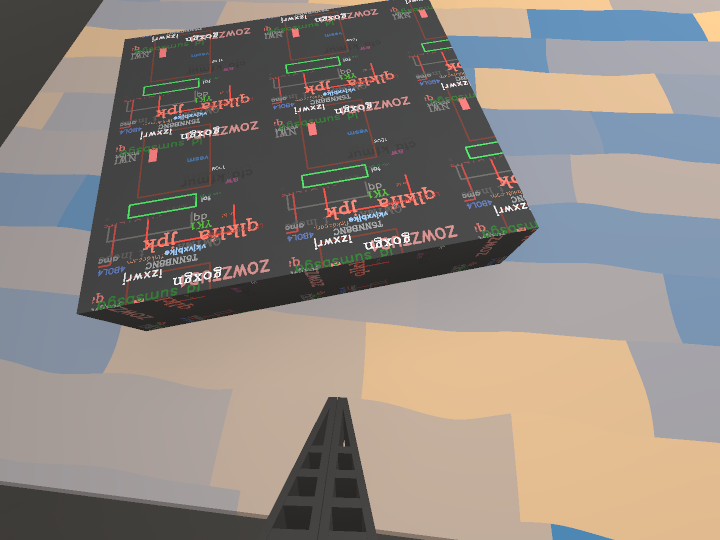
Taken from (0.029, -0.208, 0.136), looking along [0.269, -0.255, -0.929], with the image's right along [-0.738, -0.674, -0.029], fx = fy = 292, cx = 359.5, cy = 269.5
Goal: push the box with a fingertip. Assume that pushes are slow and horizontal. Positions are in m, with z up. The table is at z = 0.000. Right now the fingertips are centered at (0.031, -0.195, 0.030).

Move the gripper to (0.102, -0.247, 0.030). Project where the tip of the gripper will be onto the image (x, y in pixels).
(304, 195)

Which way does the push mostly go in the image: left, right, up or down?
up

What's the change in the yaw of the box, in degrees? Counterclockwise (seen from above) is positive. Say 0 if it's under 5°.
0

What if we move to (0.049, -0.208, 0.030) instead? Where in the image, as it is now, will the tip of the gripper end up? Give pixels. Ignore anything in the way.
(326, 344)

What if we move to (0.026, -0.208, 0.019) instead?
(372, 392)

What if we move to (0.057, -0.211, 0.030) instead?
(315, 324)
